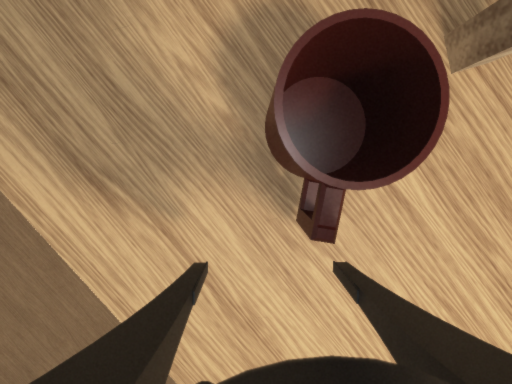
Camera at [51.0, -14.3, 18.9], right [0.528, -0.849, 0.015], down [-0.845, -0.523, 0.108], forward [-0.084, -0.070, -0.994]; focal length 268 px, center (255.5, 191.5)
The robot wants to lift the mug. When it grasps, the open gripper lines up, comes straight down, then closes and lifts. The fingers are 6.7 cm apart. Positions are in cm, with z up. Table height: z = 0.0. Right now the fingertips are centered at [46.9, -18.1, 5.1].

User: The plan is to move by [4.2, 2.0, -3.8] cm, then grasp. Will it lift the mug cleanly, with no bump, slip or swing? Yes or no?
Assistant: No

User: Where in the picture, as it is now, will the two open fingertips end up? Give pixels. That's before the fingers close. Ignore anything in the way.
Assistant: [223, 177] and [325, 177]

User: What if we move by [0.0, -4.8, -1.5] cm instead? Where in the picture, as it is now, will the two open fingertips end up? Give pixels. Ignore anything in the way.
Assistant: [280, 297] and [391, 296]

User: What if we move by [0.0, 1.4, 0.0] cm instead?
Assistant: [184, 253] and [310, 252]
